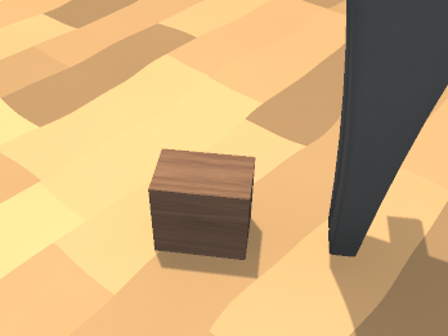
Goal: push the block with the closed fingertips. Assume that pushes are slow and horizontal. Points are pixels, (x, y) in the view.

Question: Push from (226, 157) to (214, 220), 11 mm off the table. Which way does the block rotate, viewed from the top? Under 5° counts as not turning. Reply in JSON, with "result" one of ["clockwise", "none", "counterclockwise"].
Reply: {"result": "clockwise"}
